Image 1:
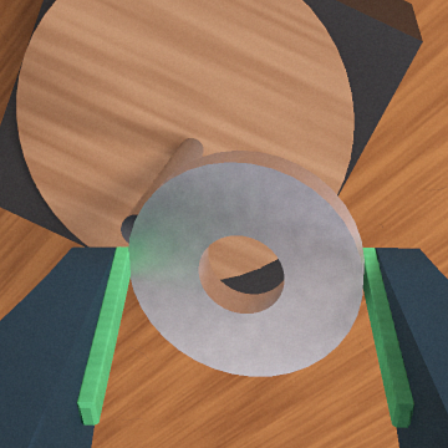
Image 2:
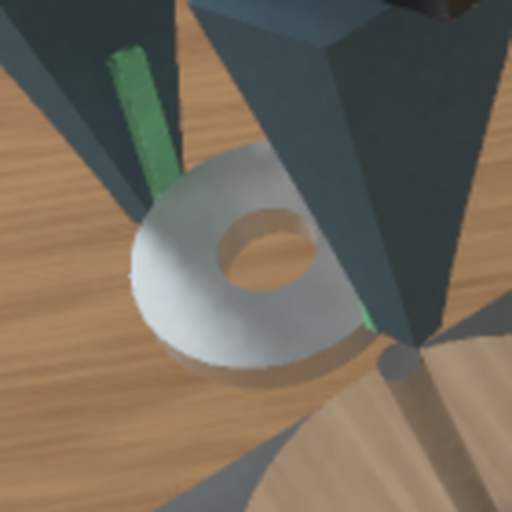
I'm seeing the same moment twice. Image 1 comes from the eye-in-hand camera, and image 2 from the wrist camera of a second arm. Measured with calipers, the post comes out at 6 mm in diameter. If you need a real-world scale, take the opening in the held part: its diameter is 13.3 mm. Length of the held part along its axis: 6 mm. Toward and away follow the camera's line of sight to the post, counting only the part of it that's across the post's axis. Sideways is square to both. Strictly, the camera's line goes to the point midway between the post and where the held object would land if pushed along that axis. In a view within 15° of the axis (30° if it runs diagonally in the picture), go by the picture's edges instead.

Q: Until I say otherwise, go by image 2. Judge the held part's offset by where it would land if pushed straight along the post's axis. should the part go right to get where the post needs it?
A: yes
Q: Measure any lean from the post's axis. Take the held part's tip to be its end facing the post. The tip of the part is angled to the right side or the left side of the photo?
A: It is angled to the left side.
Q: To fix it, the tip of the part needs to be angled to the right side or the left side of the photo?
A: It needs to be angled to the right side.
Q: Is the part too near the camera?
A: No
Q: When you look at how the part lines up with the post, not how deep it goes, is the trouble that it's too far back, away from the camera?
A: Yes
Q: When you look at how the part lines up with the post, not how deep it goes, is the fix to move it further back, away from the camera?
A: No
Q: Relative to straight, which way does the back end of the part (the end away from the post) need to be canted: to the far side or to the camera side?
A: Far side
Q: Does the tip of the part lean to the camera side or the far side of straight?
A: It leans to the far side, by 4°.
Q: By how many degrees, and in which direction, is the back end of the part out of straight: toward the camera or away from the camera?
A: 4°, toward the camera
